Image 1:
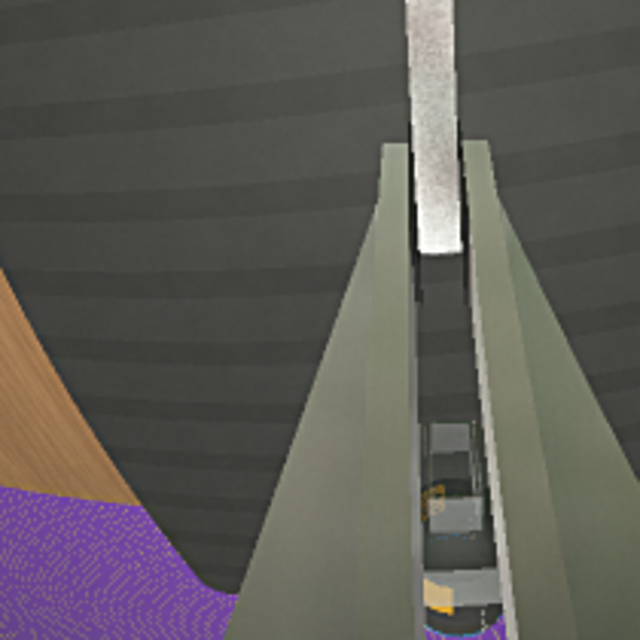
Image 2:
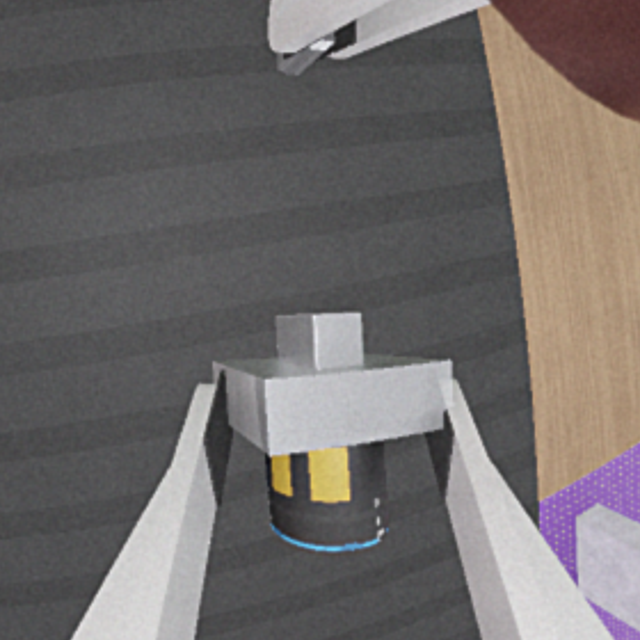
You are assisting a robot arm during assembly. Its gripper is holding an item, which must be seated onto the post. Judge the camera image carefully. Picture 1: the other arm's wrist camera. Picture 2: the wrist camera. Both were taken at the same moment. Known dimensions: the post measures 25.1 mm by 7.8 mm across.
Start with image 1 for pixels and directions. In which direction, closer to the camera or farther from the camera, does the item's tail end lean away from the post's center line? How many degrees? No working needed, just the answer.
5° closer
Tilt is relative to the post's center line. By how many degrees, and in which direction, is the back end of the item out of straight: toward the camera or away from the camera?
5°, toward the camera
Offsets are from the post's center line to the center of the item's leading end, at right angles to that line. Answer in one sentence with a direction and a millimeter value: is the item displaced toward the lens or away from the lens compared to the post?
It is displaced 3.2 mm toward the lens.
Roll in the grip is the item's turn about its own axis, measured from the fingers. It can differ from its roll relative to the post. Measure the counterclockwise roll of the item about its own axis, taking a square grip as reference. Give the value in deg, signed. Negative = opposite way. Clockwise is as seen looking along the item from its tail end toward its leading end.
-22
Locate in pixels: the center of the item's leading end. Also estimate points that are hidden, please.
(452, 457)
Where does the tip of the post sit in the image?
(439, 227)
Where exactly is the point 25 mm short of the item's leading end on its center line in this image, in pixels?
(454, 518)
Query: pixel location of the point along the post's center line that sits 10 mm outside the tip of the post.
(441, 266)
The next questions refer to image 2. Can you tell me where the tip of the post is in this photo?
(304, 62)
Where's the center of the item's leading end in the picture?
(315, 314)
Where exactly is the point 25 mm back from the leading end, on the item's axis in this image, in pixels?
(320, 408)
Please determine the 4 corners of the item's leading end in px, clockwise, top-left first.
(274, 315), (312, 314), (362, 311), (317, 314)
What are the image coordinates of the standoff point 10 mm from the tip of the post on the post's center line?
(305, 96)
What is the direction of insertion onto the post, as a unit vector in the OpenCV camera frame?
[-0.04, -0.99, 0.09]
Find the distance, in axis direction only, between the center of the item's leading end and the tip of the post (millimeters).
69.2
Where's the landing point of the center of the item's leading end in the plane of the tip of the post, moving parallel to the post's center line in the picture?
(307, 58)
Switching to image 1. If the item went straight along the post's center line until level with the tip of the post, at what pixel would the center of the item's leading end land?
(438, 235)
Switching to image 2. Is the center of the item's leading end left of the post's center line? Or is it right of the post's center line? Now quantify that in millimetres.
0.9 mm right
